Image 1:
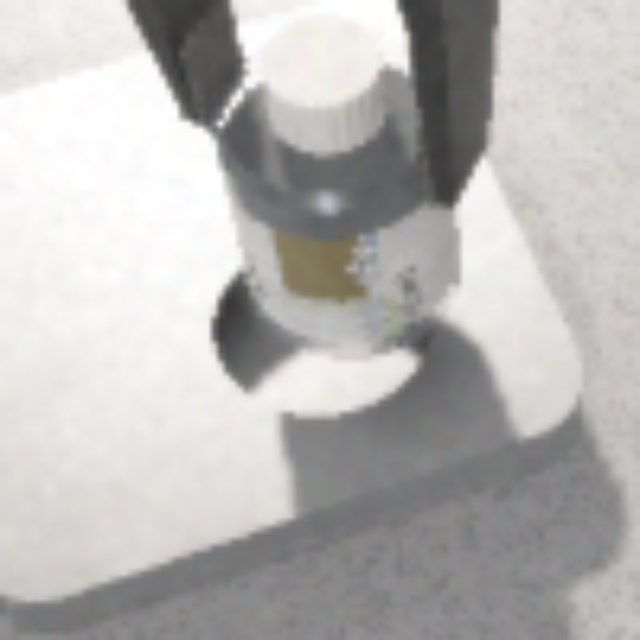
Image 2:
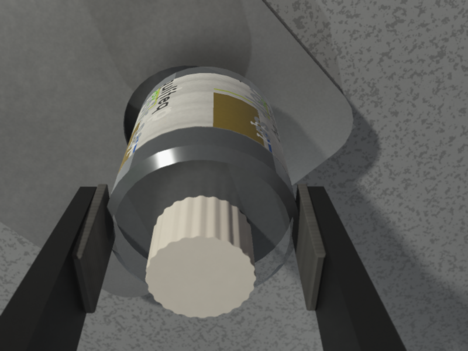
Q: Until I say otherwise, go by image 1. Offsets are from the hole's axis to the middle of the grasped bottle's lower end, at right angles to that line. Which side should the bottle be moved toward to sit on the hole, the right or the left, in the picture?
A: left
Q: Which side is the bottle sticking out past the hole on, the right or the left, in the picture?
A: right
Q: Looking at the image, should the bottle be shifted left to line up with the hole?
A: Yes
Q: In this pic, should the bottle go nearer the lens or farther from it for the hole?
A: Nearer
